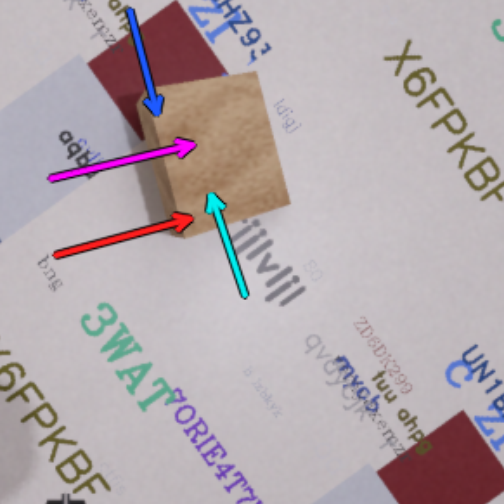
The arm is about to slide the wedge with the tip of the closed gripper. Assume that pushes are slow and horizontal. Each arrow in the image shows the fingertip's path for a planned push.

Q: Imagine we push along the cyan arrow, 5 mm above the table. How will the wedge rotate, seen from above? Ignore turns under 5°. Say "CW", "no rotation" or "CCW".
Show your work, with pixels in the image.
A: The push goes from (245, 295) to (211, 195).
In the image, it goes mostly up.
The center of mass is at (202, 156).
The push's line passes through the center of mass.
Pushing up, through the center of mass, slides it with almost no turn.
Answer: no rotation
